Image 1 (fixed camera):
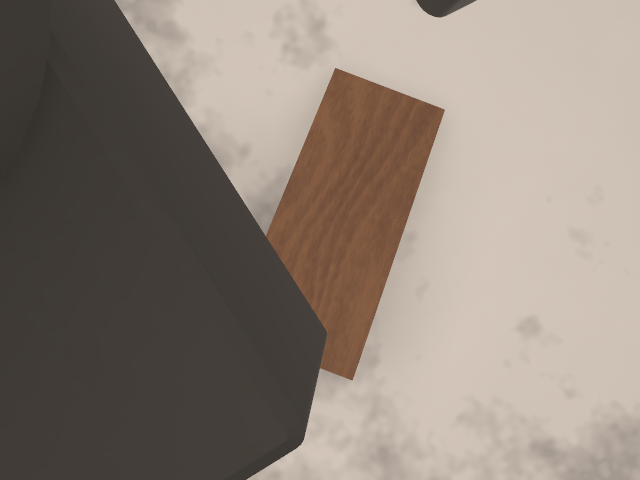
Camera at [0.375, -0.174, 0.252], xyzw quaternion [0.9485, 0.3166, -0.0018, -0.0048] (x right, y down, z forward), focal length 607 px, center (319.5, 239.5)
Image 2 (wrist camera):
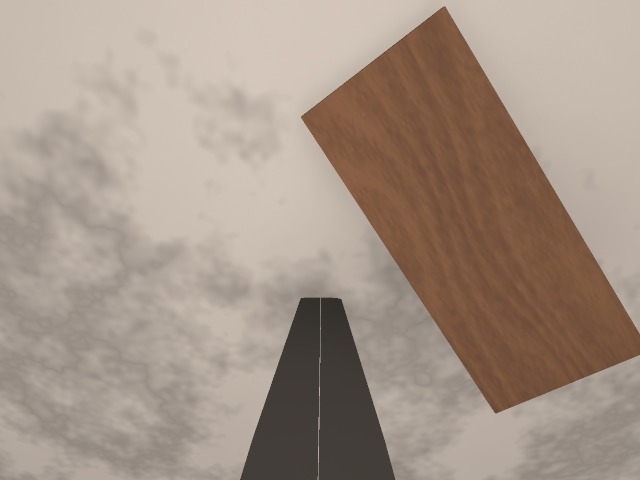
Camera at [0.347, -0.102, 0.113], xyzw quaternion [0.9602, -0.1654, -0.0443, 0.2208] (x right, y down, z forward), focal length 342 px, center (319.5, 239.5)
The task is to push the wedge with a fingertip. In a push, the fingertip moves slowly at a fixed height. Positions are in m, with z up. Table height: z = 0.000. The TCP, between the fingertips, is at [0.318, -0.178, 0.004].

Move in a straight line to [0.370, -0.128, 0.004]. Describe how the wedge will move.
It slides, and turns clockwise by about 30° (seen from above).
